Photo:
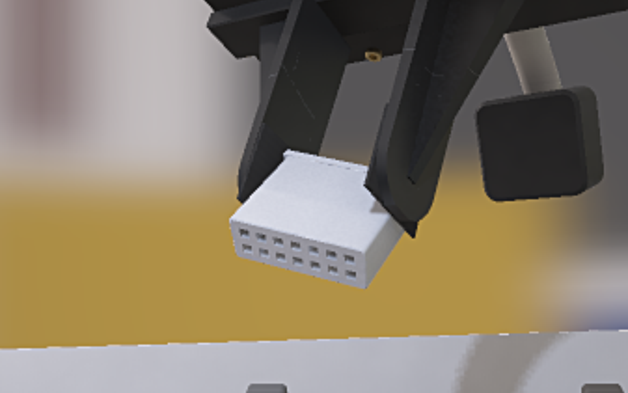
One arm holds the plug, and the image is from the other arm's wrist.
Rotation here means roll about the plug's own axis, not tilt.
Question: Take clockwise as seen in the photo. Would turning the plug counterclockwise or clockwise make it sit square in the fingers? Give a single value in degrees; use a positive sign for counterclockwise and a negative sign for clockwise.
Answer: +19
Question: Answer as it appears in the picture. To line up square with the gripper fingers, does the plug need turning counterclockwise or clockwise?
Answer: counterclockwise
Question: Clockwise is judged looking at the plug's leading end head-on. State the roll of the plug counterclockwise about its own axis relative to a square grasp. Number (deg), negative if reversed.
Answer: -19
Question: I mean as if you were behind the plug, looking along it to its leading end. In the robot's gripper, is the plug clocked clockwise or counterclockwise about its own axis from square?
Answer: counterclockwise
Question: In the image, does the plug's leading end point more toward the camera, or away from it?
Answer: toward
